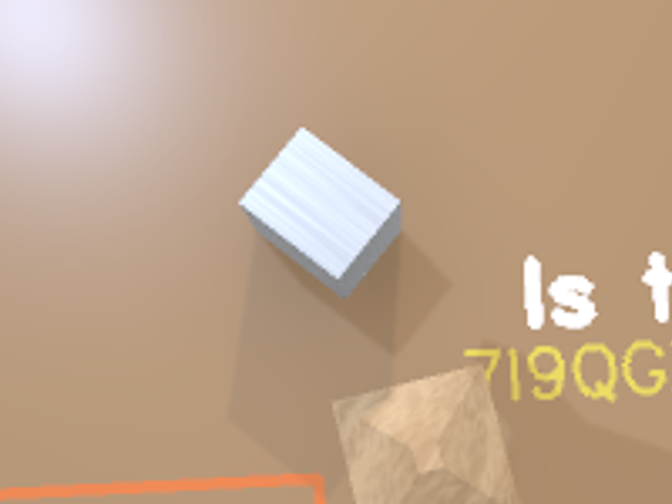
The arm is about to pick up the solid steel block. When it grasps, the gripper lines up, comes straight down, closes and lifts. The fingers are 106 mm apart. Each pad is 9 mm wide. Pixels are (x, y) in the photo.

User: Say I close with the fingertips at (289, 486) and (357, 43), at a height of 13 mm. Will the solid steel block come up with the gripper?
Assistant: Yes.
